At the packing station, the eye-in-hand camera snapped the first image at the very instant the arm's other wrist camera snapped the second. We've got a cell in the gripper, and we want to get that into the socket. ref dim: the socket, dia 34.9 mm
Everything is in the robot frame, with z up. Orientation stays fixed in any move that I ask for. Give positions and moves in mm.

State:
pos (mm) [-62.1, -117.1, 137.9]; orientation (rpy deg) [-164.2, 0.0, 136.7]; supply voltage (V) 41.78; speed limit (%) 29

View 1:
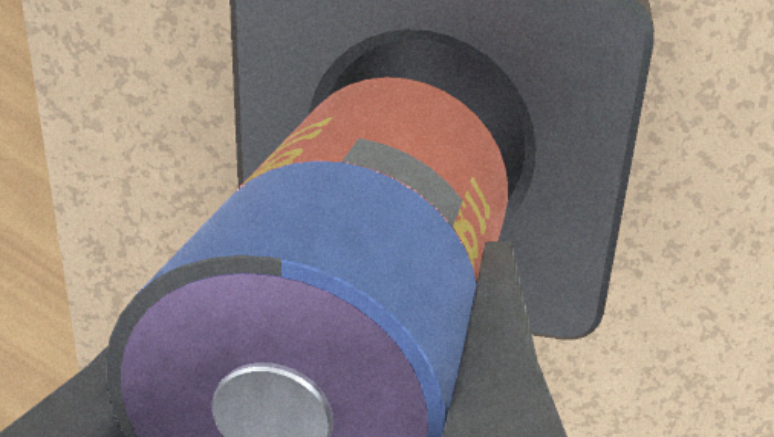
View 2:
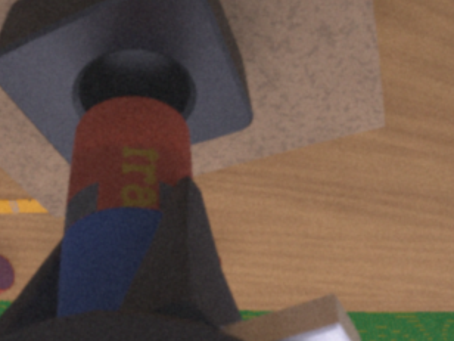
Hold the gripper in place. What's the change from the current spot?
[0.0, 0.0, 0.0]

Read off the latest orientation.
[-164.2, 0.0, 136.7]
